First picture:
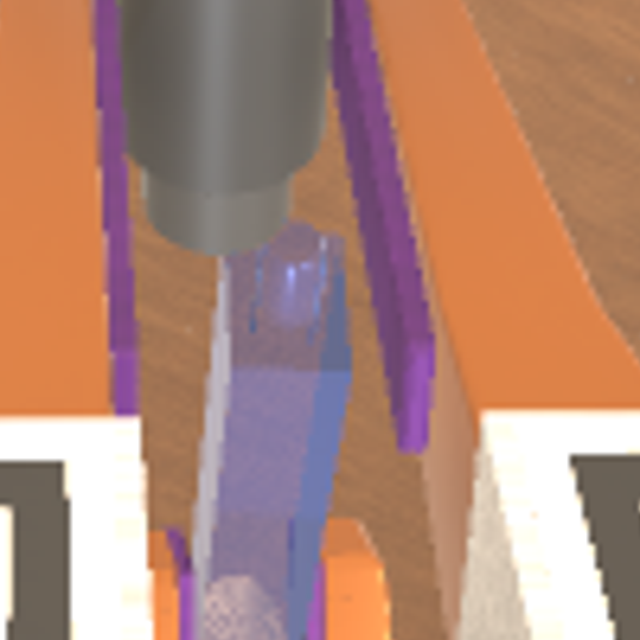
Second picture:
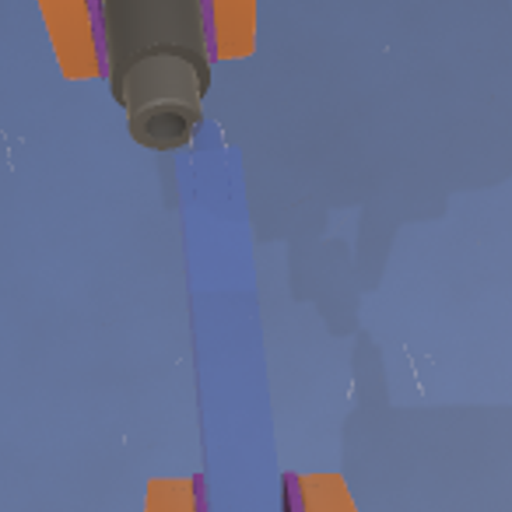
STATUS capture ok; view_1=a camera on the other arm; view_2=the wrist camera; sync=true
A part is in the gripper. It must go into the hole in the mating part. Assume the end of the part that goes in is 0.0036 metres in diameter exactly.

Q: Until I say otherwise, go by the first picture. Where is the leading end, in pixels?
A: (294, 241)

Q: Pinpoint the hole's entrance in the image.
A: (216, 203)

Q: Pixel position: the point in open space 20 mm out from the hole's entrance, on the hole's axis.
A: (209, 440)

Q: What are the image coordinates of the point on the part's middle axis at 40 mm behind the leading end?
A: (246, 596)

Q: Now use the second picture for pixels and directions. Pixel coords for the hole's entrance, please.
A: (165, 127)

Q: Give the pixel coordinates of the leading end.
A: (206, 127)

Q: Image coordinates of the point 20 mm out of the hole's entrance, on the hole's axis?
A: (184, 282)

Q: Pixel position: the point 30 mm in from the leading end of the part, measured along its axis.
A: (234, 395)

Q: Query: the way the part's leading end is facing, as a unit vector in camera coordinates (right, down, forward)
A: [-0.06, -0.90, 0.44]

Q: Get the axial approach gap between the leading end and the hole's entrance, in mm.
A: 1.8 mm

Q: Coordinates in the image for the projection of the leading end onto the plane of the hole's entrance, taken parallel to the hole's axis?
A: (204, 114)

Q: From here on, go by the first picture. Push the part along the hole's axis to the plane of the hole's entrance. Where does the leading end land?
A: (296, 218)

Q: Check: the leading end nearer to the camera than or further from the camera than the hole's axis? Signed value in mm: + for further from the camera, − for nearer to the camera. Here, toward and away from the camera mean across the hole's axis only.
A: -0.7

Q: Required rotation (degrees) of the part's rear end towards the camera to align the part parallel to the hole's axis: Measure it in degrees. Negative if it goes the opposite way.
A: 7

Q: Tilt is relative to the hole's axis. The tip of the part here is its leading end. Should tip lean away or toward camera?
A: away

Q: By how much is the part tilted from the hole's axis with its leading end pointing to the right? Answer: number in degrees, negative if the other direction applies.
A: 2

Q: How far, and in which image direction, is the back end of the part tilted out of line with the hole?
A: 2° to the left

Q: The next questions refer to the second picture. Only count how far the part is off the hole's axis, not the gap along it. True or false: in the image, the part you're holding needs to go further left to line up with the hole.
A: True

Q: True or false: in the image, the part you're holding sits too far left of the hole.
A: False
